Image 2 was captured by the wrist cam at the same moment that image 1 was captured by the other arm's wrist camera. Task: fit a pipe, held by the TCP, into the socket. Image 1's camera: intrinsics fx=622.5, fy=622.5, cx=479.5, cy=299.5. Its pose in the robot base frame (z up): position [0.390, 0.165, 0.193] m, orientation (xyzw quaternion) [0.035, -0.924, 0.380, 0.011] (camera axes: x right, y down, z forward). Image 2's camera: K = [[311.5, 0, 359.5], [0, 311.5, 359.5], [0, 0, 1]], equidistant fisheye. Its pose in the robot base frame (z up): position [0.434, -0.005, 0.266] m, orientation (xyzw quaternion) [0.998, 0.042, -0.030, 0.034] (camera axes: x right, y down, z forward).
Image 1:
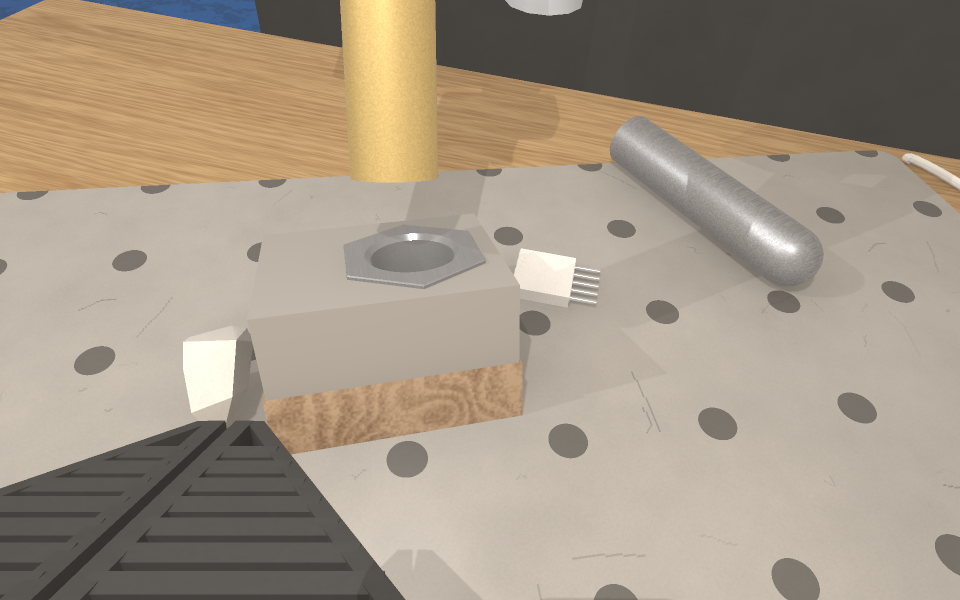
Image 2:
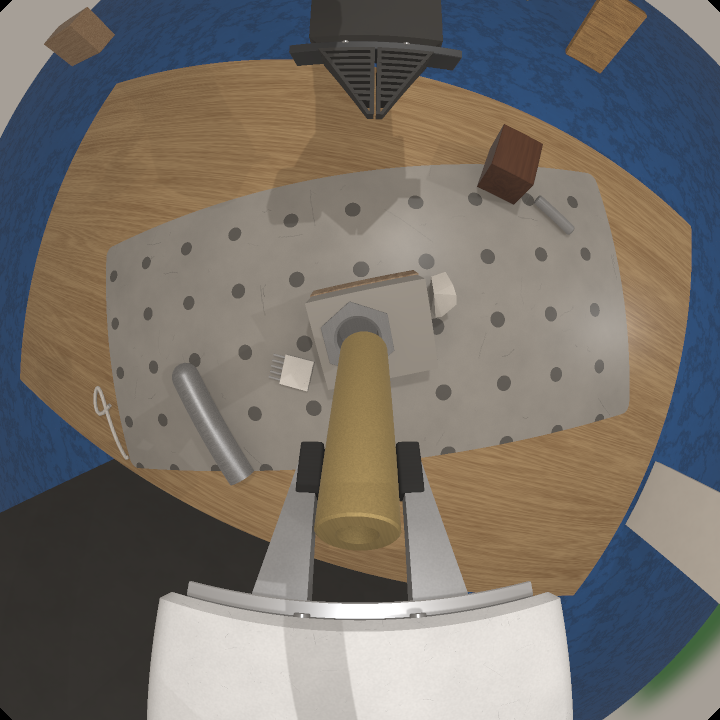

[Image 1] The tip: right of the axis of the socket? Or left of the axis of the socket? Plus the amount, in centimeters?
0.4 cm left
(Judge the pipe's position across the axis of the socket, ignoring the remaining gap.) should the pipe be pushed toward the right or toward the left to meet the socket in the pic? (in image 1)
toward the right
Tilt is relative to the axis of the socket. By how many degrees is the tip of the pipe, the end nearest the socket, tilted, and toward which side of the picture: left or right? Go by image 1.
2.9° to the left
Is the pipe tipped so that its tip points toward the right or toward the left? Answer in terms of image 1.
Its tip points toward the left.
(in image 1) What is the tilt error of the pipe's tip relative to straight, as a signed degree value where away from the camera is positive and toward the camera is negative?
-11.2°
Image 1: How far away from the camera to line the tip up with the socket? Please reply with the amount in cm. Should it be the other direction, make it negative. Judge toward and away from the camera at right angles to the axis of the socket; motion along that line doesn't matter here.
-0.1
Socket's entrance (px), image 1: (412, 251)
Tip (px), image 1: (394, 177)
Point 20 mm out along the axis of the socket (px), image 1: (408, 199)
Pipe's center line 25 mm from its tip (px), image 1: (391, 101)
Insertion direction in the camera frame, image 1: [0.02, 0.88, 0.48]
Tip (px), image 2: (363, 352)
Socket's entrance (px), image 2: (357, 339)
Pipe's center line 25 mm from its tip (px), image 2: (363, 375)
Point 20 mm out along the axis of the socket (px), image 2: (357, 348)
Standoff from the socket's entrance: 2.8 cm
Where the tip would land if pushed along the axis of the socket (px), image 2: (363, 339)
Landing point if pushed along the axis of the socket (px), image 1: (401, 251)
